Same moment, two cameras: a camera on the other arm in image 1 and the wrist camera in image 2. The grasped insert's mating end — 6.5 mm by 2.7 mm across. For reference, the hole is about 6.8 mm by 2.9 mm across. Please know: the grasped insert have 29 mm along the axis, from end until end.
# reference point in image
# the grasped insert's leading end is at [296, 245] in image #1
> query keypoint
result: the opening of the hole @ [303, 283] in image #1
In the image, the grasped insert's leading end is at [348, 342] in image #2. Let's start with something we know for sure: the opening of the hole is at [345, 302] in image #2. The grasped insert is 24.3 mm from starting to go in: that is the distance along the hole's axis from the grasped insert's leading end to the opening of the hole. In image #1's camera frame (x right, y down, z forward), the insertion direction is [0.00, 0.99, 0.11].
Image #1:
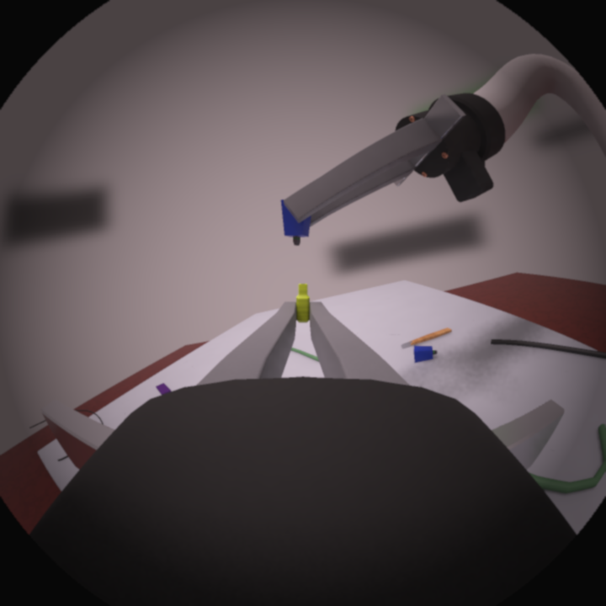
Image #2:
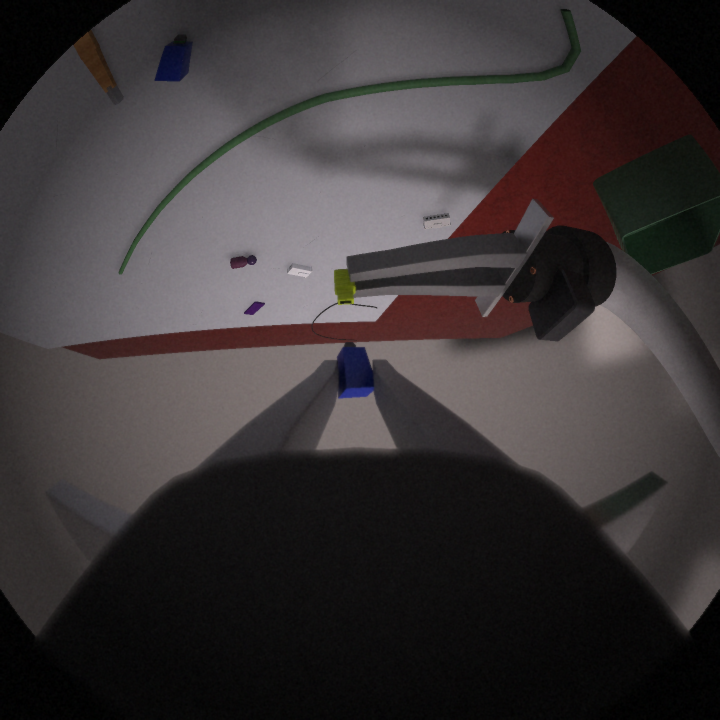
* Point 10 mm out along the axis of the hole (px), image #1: [303, 267]
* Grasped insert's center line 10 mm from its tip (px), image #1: [296, 229]
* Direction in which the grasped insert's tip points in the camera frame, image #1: [-0.01, 0.98, 0.20]
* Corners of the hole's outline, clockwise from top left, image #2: [339, 301], [351, 300], [351, 303], [340, 304]
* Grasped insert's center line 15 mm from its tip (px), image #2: [353, 368]
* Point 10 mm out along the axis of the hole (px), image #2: [346, 316]
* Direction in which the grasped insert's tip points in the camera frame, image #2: [-0.17, -0.90, 0.40]
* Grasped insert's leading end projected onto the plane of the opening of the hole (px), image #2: [346, 306]
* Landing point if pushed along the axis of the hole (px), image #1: [296, 283]
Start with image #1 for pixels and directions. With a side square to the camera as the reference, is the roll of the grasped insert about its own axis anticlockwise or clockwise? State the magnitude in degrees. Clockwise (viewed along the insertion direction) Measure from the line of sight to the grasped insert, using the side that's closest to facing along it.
Unclear from this view: probably between 44° clockwise and 1° anticlockwise. A closer look or another angle would help.
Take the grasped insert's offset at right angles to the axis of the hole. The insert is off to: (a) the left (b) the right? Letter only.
a
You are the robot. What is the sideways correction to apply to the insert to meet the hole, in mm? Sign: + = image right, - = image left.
+3.9 mm
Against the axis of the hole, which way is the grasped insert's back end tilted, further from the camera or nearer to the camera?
Nearer
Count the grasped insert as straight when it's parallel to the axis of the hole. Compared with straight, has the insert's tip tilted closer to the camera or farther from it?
Farther from the camera.
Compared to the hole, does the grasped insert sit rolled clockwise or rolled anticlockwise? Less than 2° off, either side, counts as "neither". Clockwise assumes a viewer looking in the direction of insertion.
Clockwise
